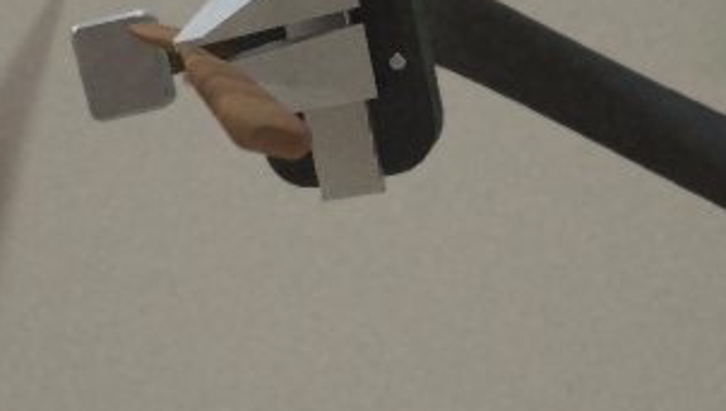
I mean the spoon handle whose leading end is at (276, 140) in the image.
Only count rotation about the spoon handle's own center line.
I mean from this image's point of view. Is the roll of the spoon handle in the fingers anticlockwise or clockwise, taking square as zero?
clockwise
